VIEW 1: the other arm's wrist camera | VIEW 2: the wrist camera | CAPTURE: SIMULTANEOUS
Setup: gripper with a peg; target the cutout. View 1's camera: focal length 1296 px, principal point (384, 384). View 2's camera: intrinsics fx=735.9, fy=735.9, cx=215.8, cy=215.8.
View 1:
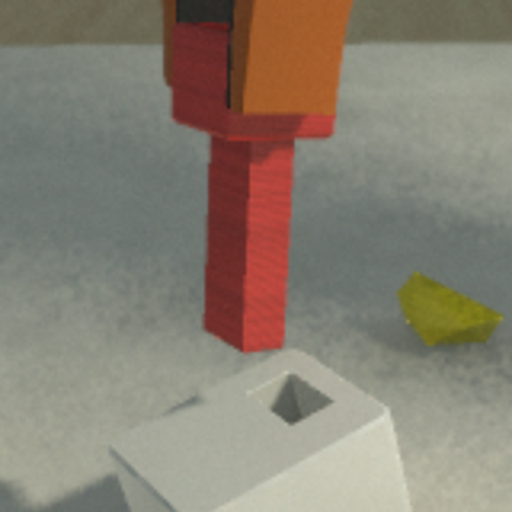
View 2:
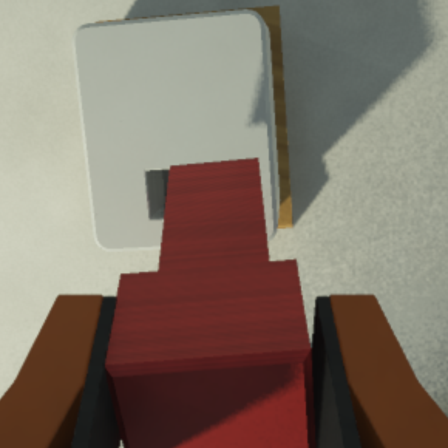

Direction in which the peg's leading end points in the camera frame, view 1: [-0.08, 0.94, 0.32]
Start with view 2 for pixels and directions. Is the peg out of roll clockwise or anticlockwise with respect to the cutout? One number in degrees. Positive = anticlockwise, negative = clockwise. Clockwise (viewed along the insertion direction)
0.4
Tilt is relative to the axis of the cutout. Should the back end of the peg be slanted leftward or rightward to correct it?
It should be slanted leftward.
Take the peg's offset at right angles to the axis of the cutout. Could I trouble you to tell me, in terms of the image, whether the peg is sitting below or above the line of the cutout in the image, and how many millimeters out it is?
Above, 4.3 mm
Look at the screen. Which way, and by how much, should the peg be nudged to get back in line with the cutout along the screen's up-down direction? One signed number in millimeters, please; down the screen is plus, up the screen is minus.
+4.3 mm
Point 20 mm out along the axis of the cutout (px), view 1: (268, 315)
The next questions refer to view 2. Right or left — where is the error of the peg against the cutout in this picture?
Right
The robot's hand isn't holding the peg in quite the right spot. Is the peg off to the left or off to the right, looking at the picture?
It's off to the right.
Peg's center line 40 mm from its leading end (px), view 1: (251, 144)
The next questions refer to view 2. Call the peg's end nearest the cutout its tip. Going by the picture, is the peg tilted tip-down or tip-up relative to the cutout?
tip-up
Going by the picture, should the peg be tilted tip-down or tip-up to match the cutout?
tip-down
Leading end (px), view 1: (242, 340)
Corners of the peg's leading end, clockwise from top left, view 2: (173, 166), (255, 159), (258, 197), (179, 204)
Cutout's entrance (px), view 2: (188, 192)
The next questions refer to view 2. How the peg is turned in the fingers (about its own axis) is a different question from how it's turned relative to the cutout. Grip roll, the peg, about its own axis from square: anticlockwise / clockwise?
Anticlockwise
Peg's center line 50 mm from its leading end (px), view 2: (216, 366)
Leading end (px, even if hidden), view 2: (216, 182)
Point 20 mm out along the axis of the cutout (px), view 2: (173, 210)
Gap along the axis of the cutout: 12.9 mm
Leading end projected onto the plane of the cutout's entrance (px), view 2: (222, 172)
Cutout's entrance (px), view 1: (290, 397)
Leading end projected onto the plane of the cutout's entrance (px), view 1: (257, 391)
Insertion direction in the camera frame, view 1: [0.18, 0.82, 0.54]
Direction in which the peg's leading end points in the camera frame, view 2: [0.00, -0.52, 0.85]
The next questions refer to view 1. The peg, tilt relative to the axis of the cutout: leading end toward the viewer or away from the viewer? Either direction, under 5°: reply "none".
Toward
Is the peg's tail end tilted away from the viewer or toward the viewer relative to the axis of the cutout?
Away
